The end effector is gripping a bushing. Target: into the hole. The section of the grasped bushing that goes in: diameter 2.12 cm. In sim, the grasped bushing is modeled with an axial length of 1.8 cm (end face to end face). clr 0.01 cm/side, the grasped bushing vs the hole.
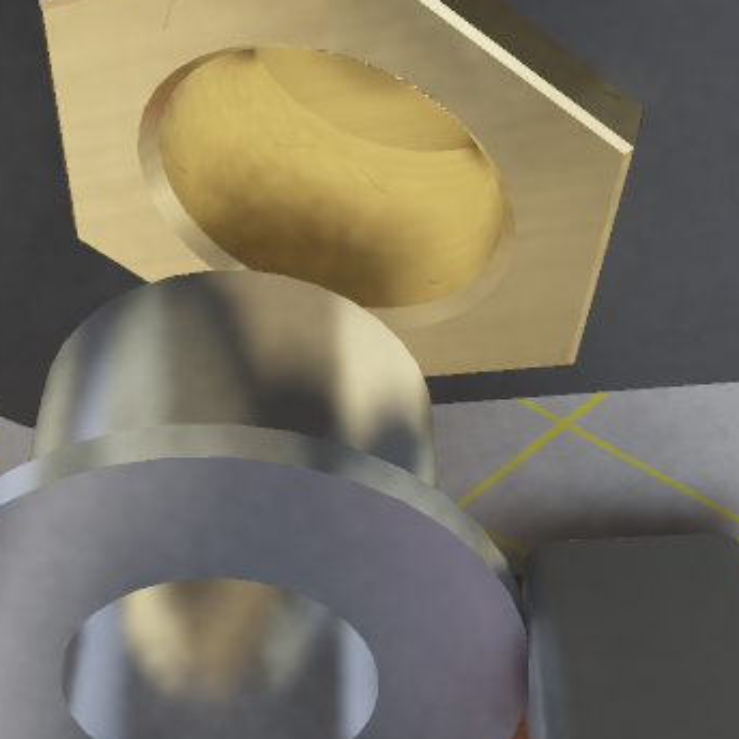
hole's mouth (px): (324, 200)
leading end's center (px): (239, 429)
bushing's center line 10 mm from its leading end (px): (229, 561)
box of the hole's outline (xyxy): [153, 59, 499, 319]
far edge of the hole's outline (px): (284, 299)
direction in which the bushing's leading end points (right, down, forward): [-0.04, -0.67, 0.74]
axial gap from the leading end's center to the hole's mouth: 16 mm
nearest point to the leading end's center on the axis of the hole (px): (236, 417)
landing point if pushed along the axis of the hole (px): (325, 212)

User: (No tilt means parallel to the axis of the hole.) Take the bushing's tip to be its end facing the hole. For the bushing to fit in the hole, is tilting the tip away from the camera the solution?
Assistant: No

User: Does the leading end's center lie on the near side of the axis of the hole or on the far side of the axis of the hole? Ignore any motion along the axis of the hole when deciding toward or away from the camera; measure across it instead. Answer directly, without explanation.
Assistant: far side

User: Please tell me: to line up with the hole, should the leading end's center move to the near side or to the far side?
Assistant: near side

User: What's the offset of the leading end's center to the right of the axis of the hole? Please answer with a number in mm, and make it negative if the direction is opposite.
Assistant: 0

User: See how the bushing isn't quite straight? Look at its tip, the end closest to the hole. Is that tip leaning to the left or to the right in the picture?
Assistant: Left

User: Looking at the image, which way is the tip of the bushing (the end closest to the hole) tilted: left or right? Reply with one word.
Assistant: left
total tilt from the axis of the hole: 22 degrees
